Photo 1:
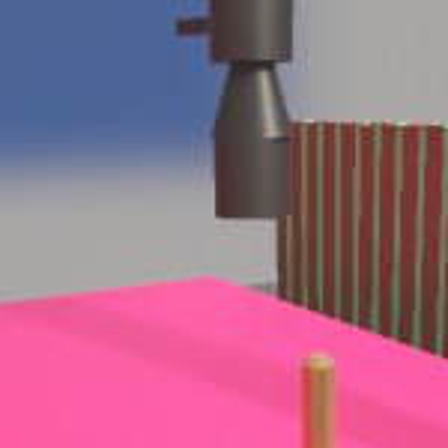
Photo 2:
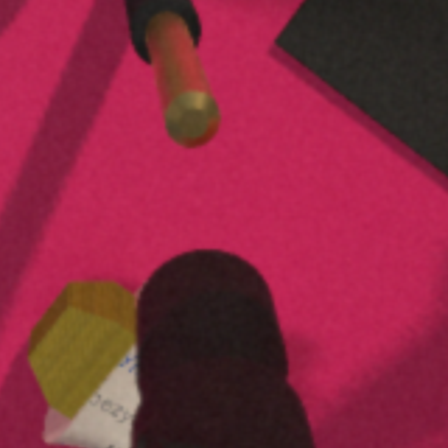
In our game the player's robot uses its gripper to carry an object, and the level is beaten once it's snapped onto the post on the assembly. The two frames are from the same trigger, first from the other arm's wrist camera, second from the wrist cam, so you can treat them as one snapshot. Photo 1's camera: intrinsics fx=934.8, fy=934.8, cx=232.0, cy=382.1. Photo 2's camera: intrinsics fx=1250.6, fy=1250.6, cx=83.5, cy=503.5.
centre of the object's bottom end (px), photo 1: [252, 216]
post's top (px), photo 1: [318, 355]
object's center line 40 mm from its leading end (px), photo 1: [251, 21]
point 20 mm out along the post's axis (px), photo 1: [318, 266]
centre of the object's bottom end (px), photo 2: [204, 314]
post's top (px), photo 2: [193, 123]
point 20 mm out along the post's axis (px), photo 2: [206, 164]
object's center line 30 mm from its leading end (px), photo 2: [218, 428]
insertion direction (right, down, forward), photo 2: [0.00, -0.51, 0.86]
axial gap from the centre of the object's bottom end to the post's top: 30 mm
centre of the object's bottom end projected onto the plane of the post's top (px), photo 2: [186, 233]
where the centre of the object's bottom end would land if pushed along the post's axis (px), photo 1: [256, 349]
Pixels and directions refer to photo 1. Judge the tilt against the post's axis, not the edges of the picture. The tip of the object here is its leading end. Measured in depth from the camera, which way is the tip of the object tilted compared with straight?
Toward the camera
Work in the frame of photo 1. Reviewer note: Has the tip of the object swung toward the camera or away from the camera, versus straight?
The tip has swung 2° toward the camera.
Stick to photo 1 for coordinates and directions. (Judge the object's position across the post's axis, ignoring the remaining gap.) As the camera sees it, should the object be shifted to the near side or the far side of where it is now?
the near side
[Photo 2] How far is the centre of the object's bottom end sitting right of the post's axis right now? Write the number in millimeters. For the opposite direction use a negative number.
-5
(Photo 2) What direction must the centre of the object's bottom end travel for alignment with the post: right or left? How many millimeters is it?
right, 5 mm
